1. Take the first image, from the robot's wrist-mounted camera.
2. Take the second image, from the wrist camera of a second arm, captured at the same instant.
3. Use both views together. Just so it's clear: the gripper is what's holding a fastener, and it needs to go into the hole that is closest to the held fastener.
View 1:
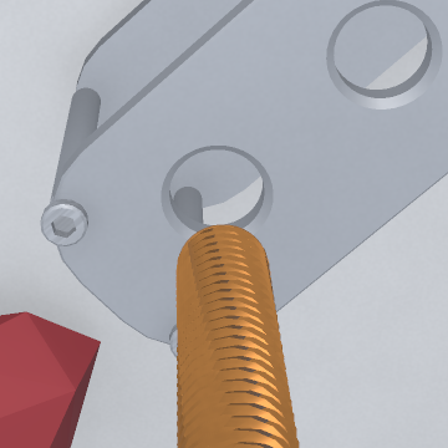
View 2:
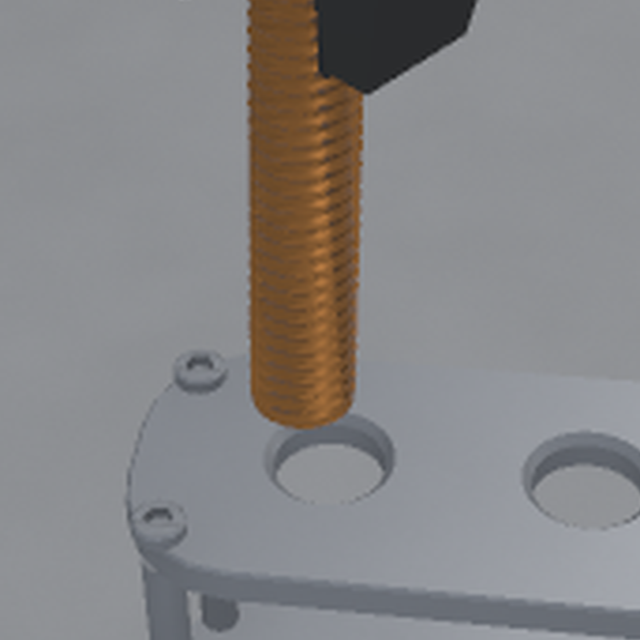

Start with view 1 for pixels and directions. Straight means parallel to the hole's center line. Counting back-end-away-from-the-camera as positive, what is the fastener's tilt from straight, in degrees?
-3 degrees
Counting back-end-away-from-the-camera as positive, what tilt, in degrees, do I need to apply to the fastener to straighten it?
3 degrees
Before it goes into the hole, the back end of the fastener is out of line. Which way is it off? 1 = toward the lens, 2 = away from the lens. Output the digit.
1
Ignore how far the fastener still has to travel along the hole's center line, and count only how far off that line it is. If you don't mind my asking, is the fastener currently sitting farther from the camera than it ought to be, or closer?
farther
